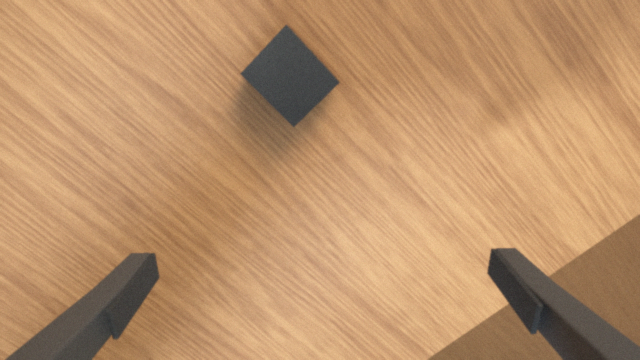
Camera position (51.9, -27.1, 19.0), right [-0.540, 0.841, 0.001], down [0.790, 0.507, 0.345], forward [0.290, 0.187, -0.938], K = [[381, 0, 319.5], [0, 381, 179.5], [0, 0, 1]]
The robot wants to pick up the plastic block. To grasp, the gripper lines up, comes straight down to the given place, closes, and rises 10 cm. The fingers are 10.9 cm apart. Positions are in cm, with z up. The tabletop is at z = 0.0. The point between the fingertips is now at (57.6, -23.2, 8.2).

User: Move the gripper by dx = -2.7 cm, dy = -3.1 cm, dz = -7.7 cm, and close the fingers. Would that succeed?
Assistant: No.

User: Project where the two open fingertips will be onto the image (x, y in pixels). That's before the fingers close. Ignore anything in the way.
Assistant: (184, 107) and (410, 103)

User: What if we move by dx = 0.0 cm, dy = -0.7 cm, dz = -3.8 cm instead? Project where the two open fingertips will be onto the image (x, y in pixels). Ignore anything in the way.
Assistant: (179, 207) and (439, 204)

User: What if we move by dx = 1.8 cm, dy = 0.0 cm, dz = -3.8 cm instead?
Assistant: (175, 247) and (424, 243)

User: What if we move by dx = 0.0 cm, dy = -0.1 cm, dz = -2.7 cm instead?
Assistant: (184, 226) and (458, 222)

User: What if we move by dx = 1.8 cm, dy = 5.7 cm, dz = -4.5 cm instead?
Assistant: (288, 295) and (515, 292)

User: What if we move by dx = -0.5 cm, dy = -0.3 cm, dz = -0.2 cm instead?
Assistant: (159, 245) and (489, 240)

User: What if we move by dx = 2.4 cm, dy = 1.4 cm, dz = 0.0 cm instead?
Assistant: (166, 333) and (473, 330)

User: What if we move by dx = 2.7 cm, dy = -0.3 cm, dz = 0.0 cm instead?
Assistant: (118, 316) and (430, 312)
